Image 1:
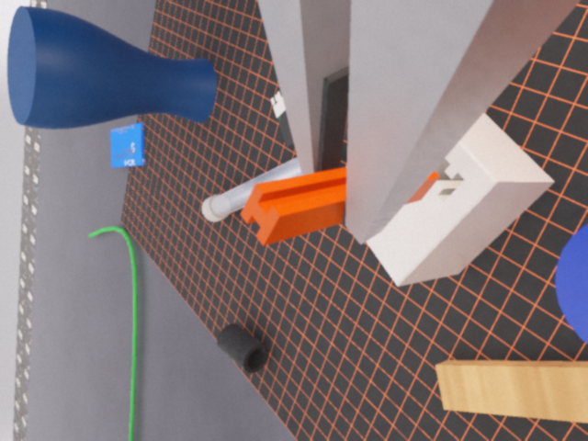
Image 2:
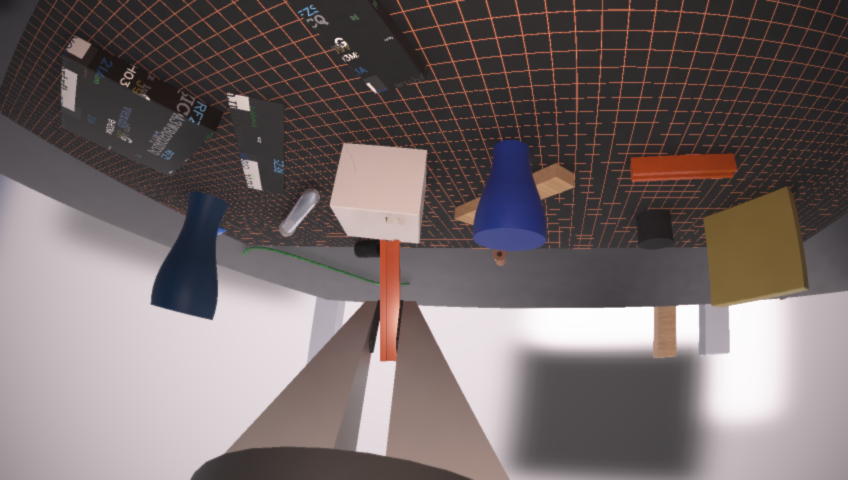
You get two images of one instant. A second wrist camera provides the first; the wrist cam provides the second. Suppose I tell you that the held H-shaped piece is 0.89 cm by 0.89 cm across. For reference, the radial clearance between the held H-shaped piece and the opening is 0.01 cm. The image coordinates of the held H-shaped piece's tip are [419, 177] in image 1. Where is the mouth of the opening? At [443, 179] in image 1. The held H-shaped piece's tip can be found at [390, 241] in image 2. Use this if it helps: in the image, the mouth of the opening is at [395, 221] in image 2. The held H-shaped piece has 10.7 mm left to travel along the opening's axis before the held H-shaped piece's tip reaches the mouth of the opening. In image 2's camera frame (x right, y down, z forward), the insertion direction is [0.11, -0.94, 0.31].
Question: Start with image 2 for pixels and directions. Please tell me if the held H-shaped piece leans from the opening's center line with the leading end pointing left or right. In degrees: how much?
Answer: left, 8°
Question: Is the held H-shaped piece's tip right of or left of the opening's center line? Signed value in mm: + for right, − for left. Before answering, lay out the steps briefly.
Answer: Leading end at [390, 241], opening at [395, 221]
Gap along the axis ≈ 10.7 mm
Pushed straight in, it lands at [393, 220]
Its miss has a component of 1.8 px left
Scale that way ≈ 2.05 px/mm
Offset = 1.8 / 2.05 = 0.9 mm
=> -0.9
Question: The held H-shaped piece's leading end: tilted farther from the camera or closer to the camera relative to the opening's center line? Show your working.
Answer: If it were straight, the held H-shaped piece would be seen about 74° from end-on
It's seen about 78° from end-on
Its tail end leans 78 - 74 = 4° farther from the camera, so its leading end points closer to the camera
=> closer
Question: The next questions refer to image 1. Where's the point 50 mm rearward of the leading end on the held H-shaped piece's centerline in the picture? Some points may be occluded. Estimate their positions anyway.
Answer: [282, 209]
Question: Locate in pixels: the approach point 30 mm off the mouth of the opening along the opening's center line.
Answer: [374, 179]
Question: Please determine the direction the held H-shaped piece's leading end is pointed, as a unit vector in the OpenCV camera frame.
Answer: [0.73, -0.19, 0.66]
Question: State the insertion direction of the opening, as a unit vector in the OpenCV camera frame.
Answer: [0.76, -0.05, 0.65]
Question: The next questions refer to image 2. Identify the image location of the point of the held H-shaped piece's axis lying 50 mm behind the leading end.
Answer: [390, 347]
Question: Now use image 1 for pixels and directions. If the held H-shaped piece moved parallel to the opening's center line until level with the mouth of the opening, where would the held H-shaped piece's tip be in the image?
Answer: [442, 177]
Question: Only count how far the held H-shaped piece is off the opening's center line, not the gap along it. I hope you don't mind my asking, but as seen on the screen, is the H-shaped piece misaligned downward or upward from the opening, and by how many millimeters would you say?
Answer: Upward, 0.6 mm
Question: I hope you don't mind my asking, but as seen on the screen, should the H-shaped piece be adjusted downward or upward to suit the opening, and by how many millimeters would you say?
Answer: Downward, 0.6 mm
